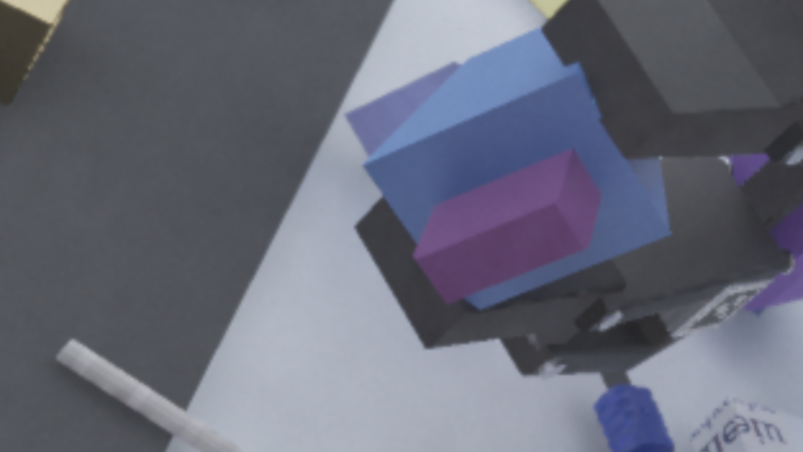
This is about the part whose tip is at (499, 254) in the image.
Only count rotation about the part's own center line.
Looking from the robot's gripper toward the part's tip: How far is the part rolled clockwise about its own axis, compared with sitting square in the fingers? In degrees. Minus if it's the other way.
-22
